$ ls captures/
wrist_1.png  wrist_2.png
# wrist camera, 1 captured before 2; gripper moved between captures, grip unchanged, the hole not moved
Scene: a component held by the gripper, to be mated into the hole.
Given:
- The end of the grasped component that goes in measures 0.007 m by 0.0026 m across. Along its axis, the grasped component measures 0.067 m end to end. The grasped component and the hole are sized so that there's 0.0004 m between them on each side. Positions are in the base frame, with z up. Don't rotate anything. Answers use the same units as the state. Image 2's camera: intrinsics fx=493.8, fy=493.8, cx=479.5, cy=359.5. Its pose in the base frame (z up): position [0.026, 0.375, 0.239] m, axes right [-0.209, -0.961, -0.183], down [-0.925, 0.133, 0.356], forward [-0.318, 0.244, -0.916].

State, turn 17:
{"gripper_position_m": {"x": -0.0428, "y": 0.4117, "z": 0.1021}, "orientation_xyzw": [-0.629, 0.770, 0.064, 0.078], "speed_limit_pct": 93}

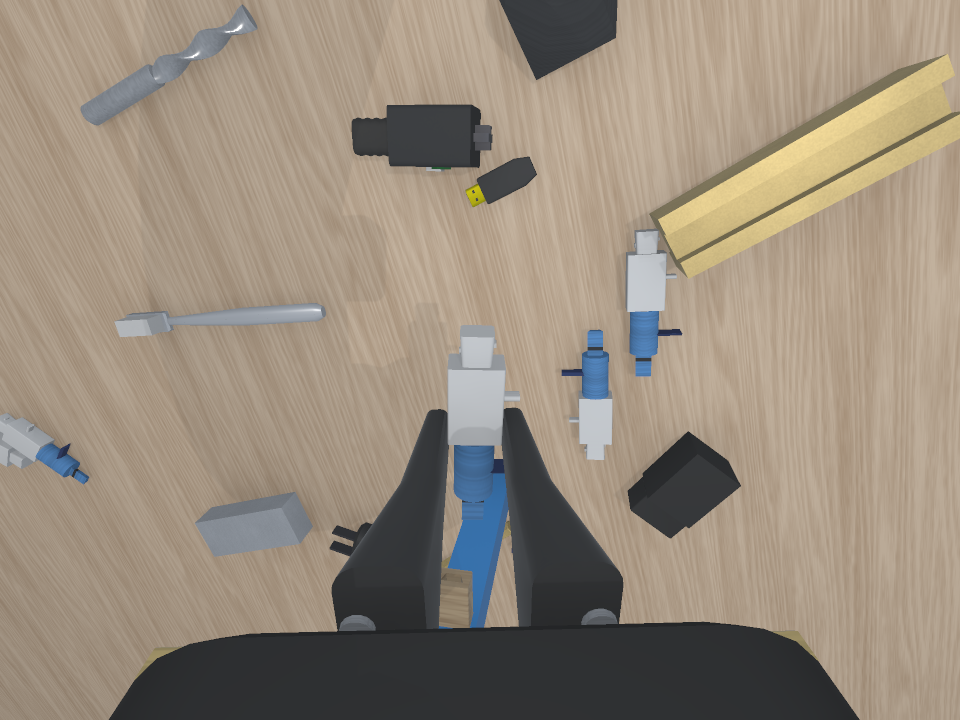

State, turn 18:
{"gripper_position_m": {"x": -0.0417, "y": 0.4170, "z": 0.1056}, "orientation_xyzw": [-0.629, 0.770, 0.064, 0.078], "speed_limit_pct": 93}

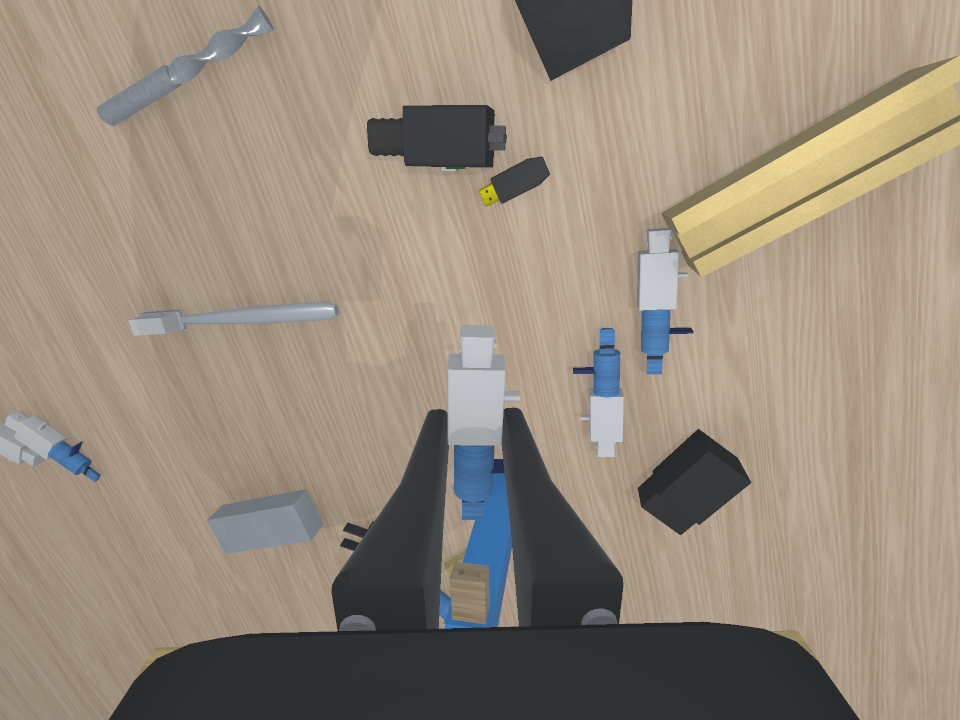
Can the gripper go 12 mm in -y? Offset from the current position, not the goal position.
{"x": 0.0000, "y": -0.0120, "z": 0.0000}
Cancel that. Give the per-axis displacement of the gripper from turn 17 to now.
{"x": 0.0011, "y": 0.0053, "z": 0.0035}
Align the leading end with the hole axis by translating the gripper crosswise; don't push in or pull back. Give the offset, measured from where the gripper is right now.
{"x": 0.0004, "y": 0.0021, "z": -0.0032}
